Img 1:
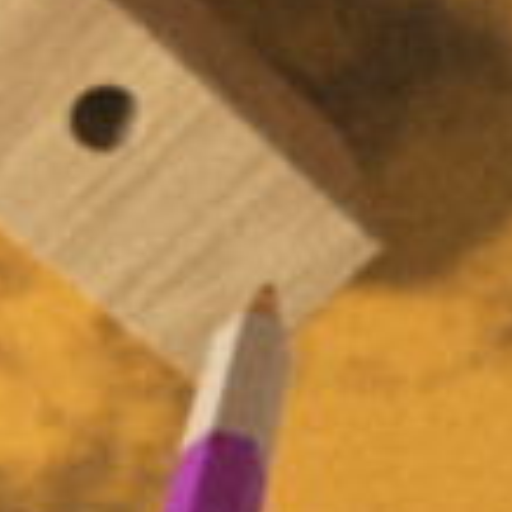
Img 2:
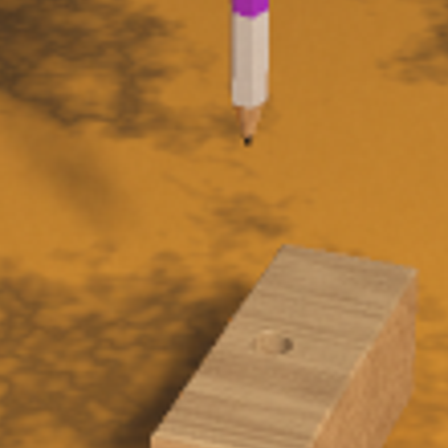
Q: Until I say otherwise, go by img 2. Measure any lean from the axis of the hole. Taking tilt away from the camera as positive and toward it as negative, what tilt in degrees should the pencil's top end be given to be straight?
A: +16°

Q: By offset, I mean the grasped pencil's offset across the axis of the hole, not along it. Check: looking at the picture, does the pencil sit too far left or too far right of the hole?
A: Too far left

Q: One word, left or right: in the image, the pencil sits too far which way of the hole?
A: left

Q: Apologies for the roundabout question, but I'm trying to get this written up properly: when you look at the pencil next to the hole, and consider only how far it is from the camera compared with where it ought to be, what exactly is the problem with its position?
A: It's too far from the camera

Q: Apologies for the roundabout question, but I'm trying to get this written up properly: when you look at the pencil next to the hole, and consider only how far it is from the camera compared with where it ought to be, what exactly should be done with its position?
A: Move it closer to the camera

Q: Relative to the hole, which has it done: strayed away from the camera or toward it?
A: away
